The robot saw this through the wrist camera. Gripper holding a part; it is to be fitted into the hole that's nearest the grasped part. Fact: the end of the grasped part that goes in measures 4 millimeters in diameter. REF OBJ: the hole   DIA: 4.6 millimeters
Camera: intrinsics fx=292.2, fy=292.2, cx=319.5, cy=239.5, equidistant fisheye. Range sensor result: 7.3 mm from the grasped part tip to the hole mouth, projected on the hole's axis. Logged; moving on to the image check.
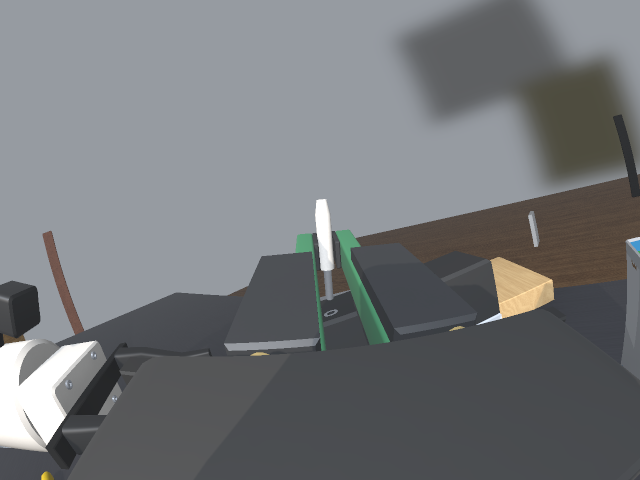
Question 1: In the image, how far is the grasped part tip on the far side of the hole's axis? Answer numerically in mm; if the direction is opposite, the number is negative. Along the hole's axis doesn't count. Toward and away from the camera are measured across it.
0.6
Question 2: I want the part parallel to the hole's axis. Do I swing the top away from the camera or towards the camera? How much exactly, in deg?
away, 11.0°
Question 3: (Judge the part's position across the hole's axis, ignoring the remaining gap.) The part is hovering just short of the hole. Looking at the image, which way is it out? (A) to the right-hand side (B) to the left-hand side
A
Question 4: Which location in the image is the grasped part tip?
(329, 299)
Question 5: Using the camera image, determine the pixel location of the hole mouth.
(330, 312)
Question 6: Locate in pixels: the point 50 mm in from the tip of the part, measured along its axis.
(322, 206)
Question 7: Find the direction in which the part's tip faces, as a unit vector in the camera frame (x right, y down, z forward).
[0.09, 0.96, 0.26]
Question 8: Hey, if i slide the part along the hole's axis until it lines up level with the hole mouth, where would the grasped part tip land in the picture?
(334, 311)
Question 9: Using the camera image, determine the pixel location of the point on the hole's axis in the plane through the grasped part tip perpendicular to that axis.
(326, 300)
